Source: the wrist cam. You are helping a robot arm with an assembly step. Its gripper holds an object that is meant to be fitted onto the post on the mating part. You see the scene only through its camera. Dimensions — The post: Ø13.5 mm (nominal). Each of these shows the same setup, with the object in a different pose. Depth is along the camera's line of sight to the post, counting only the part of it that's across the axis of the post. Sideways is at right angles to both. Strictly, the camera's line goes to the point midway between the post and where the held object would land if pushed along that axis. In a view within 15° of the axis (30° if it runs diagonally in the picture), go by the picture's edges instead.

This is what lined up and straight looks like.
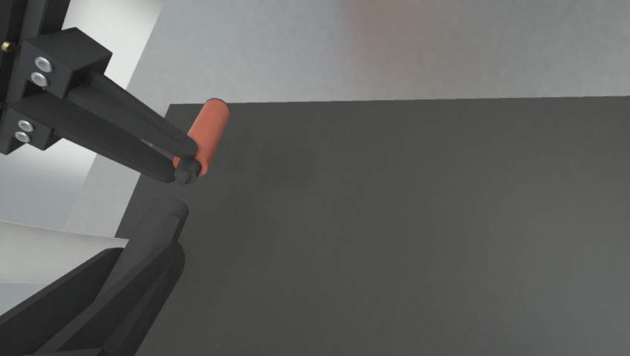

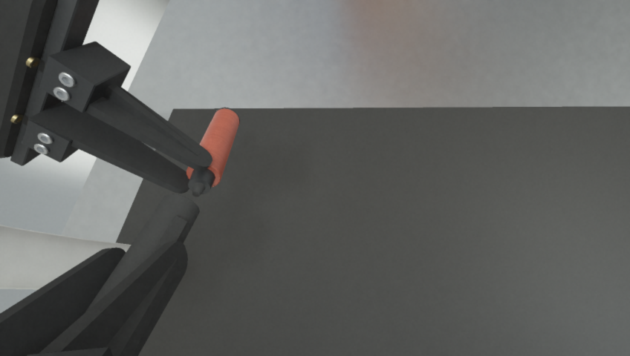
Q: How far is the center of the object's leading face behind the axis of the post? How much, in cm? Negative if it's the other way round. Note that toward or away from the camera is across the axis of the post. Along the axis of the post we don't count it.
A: -0.59
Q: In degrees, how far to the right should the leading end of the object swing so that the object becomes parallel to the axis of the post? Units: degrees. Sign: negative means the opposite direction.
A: -6
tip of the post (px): [196, 194]
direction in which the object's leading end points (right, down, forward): [0.12, -0.72, 0.69]

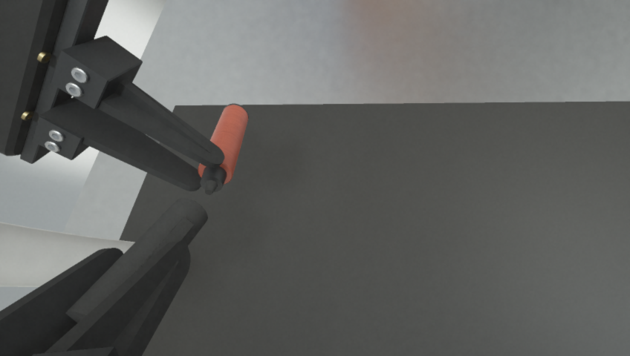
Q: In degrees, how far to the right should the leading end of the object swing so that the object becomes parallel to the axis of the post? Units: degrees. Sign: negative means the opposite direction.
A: -16
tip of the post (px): [208, 192]
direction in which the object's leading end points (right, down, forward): [0.21, -0.58, 0.79]

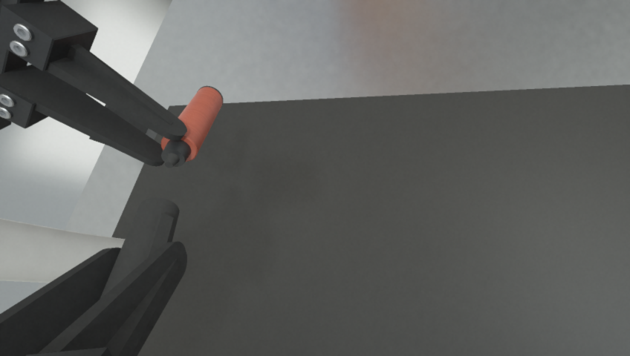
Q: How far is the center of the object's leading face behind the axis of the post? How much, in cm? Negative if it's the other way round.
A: 0.96
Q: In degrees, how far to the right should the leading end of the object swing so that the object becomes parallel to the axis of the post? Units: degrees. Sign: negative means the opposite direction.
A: 7
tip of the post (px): [168, 165]
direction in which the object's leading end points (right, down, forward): [-0.21, -0.63, 0.75]

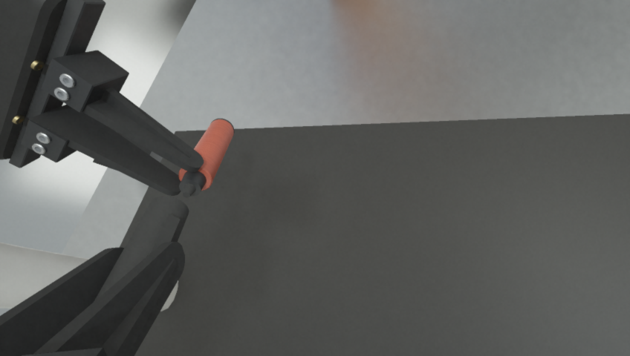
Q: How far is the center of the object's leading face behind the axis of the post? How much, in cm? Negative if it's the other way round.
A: -0.45
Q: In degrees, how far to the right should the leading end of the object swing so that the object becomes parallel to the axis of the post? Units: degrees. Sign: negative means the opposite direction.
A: 4
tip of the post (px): [186, 195]
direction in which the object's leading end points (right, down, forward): [-0.06, -0.66, 0.75]

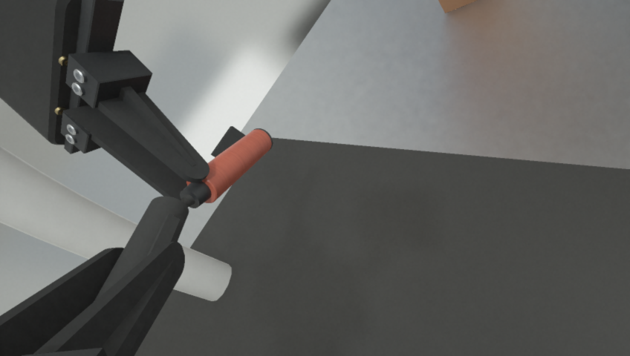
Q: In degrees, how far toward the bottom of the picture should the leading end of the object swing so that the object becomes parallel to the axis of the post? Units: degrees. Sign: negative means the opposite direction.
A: 21
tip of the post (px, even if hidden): [181, 206]
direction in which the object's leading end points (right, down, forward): [-0.06, -0.66, 0.75]

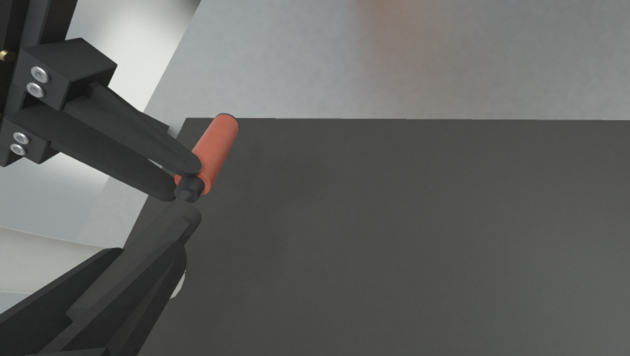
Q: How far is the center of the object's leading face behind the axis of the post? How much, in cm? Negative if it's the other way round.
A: 0.23
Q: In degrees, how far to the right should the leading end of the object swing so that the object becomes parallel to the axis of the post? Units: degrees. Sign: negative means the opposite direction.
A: -9
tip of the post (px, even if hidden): [181, 203]
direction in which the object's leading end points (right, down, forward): [0.10, -0.52, 0.85]

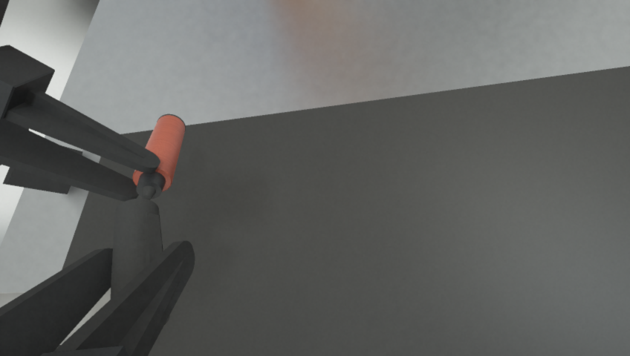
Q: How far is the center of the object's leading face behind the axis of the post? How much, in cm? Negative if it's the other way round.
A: -0.20
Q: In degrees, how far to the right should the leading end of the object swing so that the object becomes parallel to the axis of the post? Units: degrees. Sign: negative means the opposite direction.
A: 13
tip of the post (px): [146, 198]
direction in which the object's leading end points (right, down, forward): [-0.45, -0.63, 0.63]
